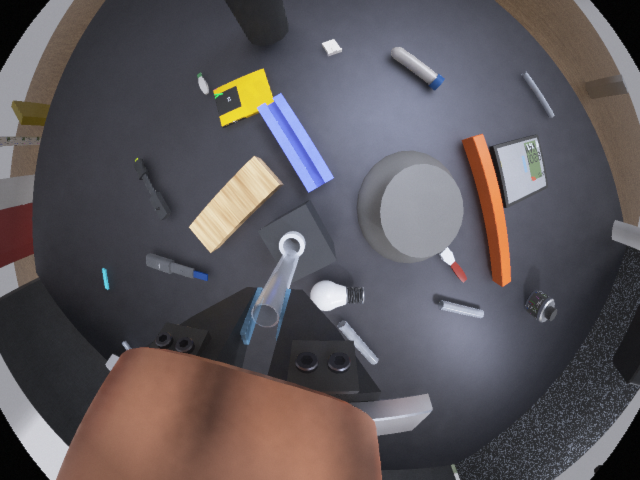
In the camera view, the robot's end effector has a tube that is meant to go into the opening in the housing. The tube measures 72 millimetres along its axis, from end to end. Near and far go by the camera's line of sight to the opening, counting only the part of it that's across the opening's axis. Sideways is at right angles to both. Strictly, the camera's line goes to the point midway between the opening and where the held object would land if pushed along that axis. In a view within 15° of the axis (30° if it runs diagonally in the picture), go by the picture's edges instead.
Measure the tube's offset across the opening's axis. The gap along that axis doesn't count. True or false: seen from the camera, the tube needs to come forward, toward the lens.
True
